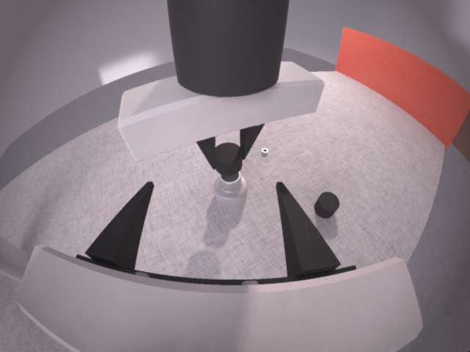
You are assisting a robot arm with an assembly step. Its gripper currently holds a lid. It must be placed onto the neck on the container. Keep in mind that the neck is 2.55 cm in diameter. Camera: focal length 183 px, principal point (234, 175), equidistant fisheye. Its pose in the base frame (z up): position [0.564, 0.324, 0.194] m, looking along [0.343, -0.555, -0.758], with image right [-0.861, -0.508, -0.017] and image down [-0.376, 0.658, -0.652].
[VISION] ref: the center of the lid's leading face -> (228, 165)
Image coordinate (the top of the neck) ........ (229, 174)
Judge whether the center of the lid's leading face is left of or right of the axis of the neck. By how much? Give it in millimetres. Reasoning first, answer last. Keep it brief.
Leading end at (228, 165), neck at (229, 174)
Gap along the axis ≈ 16.8 mm
Pushed straight on, it lands at (229, 175)
Its miss has a component of 0.9 px left
Scale that way ≈ 0.89 px/mm
Offset = 0.9 / 0.89 = 1.0 mm
Answer: left, 1.0 mm
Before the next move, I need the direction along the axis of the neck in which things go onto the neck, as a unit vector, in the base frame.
[0.00, 0.00, -1.00]
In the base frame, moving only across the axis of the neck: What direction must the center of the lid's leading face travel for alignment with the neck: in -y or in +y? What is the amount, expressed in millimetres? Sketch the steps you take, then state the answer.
Move right ≈ 1.0 mm, along [-0.83, -0.56, 0.00]
Move away from the camera ≈ 0.8 mm, along [0.56, -0.83, 0.00]
y: 1.0 × -0.56 + 0.8 × -0.83 = -1.2 mm
Answer: -y, 1.2 mm
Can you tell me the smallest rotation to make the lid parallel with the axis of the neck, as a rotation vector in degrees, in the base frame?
[4, 2, 0]
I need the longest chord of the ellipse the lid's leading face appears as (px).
27 px
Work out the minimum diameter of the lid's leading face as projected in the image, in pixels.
21 px
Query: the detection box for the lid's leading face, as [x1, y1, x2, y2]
[214, 155, 242, 176]
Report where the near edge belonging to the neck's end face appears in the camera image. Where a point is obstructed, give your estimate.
(230, 183)
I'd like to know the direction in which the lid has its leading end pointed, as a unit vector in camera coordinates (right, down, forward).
[0.02, 0.60, 0.80]
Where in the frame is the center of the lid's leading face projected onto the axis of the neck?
(229, 164)
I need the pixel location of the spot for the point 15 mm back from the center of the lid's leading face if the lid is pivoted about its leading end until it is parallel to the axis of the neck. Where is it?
(227, 154)
